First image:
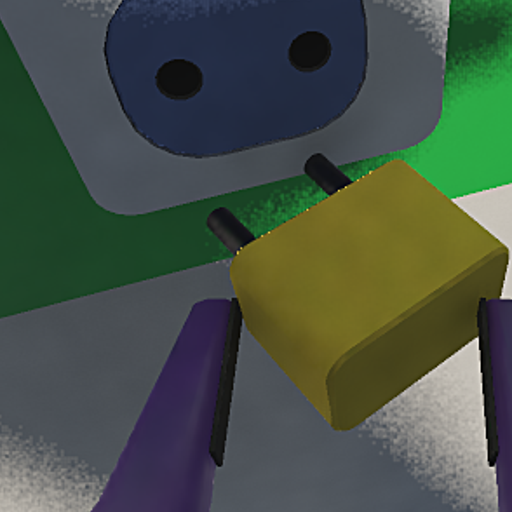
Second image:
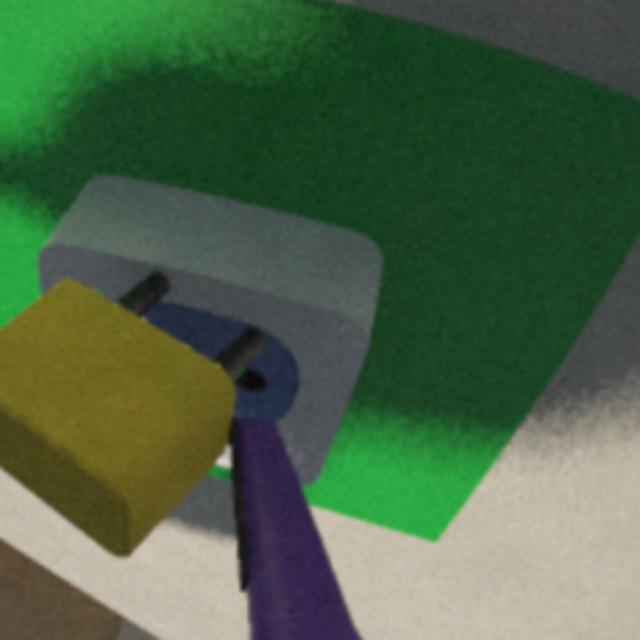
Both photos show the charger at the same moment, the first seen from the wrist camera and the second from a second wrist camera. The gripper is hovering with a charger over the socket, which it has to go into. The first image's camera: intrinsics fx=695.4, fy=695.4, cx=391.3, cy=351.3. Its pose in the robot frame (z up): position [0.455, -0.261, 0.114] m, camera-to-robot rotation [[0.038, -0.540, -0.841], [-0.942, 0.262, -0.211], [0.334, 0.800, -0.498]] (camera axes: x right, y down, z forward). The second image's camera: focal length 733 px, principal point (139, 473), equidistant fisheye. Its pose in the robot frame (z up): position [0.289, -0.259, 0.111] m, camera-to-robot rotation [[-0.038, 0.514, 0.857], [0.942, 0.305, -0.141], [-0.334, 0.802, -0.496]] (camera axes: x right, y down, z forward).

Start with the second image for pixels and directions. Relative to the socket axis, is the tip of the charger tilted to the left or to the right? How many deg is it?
Right, 20 deg
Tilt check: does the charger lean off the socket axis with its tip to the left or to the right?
Right
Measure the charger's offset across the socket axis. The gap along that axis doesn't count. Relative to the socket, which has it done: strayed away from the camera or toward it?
toward
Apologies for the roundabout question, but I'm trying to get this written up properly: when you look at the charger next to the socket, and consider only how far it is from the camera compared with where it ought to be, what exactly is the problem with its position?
It's too close to the camera
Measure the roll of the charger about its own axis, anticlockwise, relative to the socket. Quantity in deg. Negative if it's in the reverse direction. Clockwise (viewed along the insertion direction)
0
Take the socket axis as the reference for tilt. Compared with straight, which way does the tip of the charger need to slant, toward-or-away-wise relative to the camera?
Away from the camera
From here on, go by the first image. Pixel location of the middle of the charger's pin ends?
(266, 189)
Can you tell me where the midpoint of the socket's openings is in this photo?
(245, 66)
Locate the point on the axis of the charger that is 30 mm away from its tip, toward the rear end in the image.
(382, 302)
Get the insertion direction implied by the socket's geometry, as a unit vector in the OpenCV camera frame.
[-0.33, -0.80, 0.50]
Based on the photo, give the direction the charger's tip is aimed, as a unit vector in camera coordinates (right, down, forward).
[-0.64, -0.65, 0.41]
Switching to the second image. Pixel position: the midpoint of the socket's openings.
(200, 367)
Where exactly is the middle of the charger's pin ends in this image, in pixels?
(208, 307)
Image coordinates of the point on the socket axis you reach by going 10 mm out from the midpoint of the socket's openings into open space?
(184, 407)
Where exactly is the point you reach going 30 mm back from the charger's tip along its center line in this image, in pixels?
(81, 424)
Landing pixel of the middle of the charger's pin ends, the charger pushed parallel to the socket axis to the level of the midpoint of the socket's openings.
(215, 290)
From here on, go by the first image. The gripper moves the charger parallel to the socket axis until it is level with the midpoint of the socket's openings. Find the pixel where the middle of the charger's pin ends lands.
(260, 172)
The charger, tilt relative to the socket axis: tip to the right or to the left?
Left
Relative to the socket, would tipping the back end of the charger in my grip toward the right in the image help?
No
